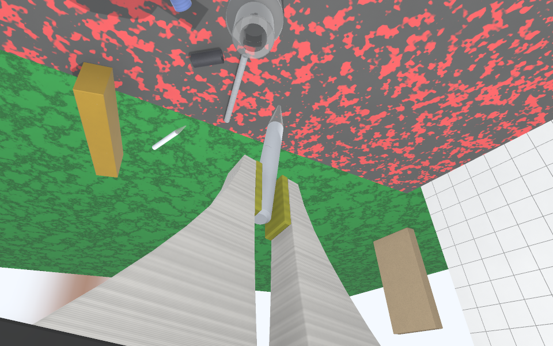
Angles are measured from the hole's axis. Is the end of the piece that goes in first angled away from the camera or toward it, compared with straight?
away
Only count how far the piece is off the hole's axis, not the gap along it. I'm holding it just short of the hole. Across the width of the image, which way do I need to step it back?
To the left.
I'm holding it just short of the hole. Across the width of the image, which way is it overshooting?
To the right.
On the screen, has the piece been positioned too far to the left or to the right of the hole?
It has been positioned too far to the right.
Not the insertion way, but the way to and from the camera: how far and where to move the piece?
27.6 mm closer to the camera
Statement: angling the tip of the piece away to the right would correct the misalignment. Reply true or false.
false
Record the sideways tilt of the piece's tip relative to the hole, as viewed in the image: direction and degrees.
Right, 7°
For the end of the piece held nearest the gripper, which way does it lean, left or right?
left
